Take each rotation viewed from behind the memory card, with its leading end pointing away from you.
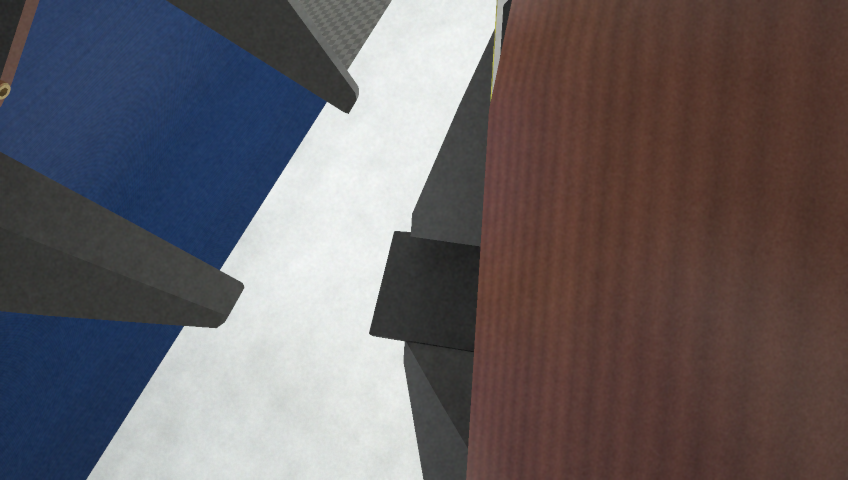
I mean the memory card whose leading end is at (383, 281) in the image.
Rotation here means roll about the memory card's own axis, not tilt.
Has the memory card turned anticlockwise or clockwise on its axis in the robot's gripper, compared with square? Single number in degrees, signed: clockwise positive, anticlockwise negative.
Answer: 24
